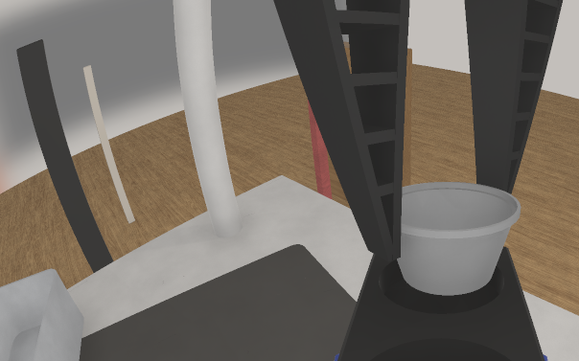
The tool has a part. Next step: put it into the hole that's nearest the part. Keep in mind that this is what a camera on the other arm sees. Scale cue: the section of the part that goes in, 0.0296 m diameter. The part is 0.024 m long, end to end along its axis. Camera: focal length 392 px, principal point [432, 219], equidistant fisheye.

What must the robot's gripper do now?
It's lined up and straight, so guide it straight in.
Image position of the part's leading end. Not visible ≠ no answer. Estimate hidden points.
[447, 271]
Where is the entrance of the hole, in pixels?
[441, 277]
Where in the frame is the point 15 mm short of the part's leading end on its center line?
[447, 229]
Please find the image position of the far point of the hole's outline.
[442, 249]
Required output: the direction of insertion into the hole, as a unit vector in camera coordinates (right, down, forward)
[0.01, 0.93, 0.37]
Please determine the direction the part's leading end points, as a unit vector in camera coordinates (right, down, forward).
[0.01, 0.93, 0.37]
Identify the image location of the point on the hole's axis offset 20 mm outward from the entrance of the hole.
[441, 221]
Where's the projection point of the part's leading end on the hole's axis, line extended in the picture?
[441, 270]
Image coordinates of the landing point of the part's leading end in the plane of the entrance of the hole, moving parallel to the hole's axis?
[447, 277]
